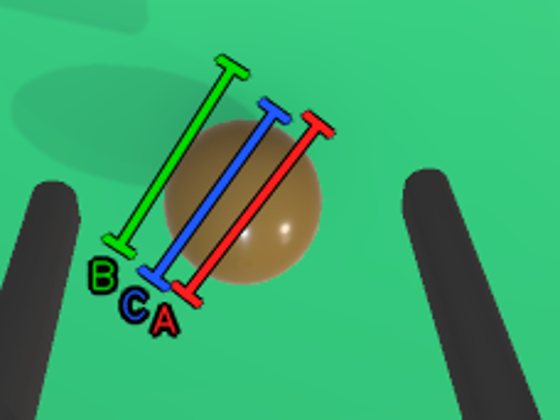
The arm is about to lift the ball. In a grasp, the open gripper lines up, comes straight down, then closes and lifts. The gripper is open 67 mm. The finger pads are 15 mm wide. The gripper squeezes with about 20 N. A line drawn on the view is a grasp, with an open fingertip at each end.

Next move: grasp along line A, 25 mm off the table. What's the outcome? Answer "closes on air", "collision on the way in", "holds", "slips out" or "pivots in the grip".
holds
